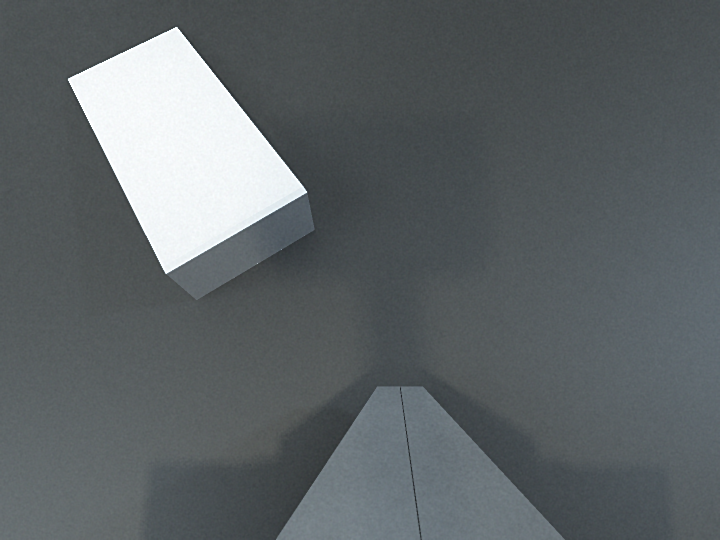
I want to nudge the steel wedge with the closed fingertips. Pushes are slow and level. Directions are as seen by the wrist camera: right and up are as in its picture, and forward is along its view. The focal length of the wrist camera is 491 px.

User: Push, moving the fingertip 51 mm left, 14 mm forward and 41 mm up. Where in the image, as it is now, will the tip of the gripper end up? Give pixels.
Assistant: (205, 237)

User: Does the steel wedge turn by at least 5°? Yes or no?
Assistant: Yes

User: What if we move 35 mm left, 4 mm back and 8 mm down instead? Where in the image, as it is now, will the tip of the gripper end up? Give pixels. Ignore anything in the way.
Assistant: (251, 444)

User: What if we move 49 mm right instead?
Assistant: (599, 405)

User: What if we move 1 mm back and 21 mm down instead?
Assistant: (398, 496)

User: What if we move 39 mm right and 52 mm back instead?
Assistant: (714, 511)

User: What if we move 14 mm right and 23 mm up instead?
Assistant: (455, 310)
